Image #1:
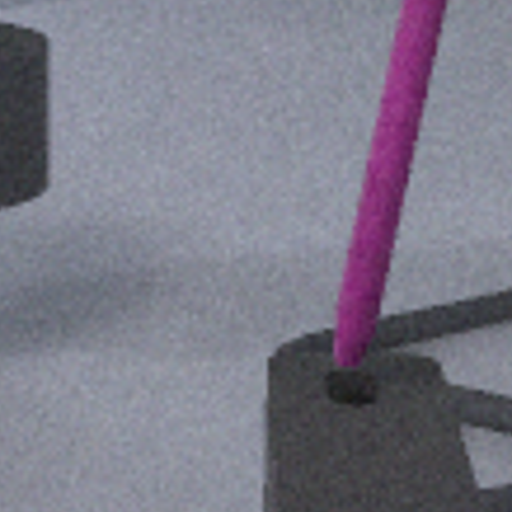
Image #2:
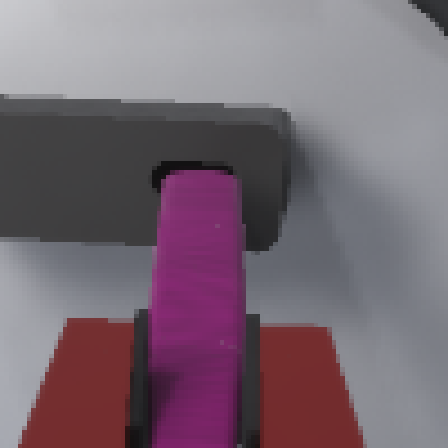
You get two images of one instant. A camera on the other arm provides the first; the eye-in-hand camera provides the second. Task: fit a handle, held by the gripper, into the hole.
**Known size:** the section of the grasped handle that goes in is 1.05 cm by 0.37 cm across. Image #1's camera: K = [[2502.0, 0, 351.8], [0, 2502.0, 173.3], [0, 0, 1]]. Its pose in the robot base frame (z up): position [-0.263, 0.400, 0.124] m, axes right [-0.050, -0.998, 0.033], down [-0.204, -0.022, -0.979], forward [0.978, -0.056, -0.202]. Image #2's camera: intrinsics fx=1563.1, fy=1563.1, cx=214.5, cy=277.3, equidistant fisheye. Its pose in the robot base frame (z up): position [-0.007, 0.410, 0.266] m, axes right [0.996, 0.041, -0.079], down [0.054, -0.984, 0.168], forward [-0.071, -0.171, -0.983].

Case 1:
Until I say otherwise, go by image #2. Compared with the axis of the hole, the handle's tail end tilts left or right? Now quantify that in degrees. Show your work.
Leading end at x=202, y=178
50 mm back along its center line: x=197, y=314
If it were straight, that would be at x=160, y=229
The difference has a component of 35.9 px right
At about 9.48 px/mm, that's 35.9 / 9.48 = 3.8 mm
Its tail end leans asin(3.8 / 50) = 4° that way, so its leading end points left
Answer: right, 4 degrees
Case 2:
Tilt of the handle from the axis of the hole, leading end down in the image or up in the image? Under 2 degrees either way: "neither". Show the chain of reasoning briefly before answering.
Leading end at x=202, y=178
50 mm back along its center line: x=197, y=314
If it were straight, that would be at x=160, y=229
The difference has a component of 86.9 px down in the image
At about 9.4 px/mm, that's 86.9 / 9.4 = 9.2 mm
Its tail end leans asin(9.2 / 50) = 11° that way, so its leading end points up in the image
Answer: up
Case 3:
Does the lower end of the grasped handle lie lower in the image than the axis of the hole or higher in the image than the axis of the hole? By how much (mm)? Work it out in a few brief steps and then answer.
Leading end at x=202, y=178, hole at x=193, y=180
Gap along the axis ≈ 2.4 mm
Pushed straight in, it lands at x=203, y=176
Its miss has a component of 3.6 px up in the image
Scale that way ≈ 7.23 px/mm
Offset = 3.6 / 7.23 = 0.5 mm
Answer: higher, 0.5 mm
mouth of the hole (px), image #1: x=352, y=387
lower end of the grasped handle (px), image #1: x=346, y=360
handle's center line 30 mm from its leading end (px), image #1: x=410, y=63
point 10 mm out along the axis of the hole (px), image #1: x=355, y=289
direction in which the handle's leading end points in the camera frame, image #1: [-0.21, 0.97, 0.11]
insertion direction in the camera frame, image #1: [-0.03, 0.98, 0.20]
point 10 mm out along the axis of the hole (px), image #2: x=186, y=188
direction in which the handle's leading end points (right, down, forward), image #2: [0.00, -0.35, 0.94]
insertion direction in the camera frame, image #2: [0.08, -0.17, 0.98]
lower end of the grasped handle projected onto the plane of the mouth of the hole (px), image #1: x=345, y=383
